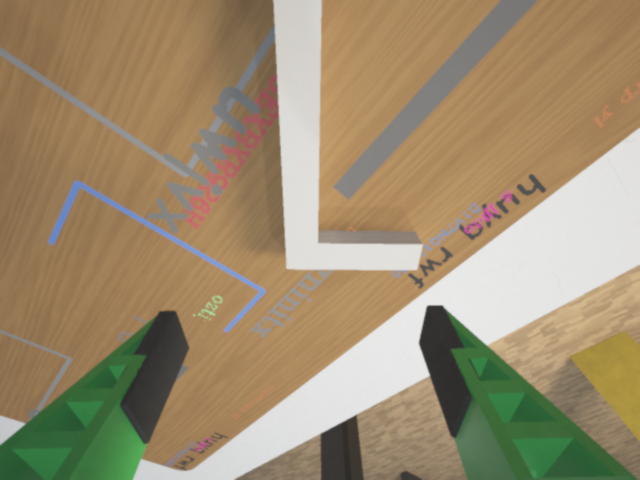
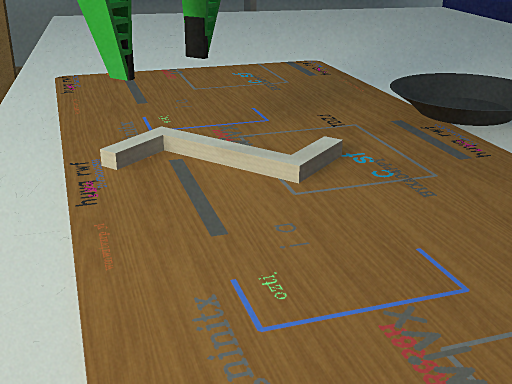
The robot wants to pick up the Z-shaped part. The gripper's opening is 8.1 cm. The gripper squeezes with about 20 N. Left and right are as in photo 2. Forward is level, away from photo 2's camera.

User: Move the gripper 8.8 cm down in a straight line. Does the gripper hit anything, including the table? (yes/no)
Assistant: yes
